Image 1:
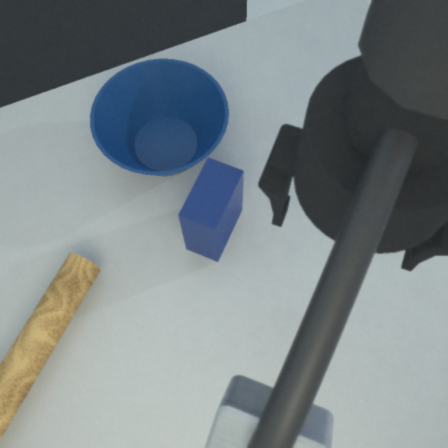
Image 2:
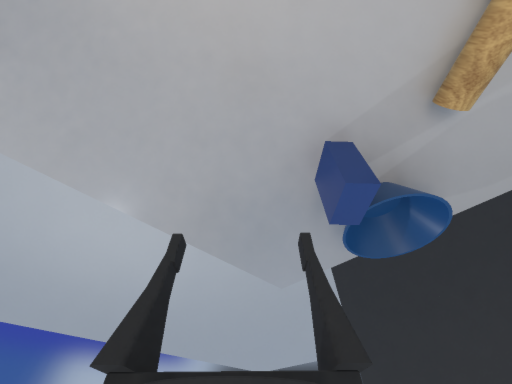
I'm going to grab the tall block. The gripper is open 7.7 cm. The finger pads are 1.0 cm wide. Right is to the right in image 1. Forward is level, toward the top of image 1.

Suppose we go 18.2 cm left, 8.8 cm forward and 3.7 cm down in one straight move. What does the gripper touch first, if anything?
Nothing
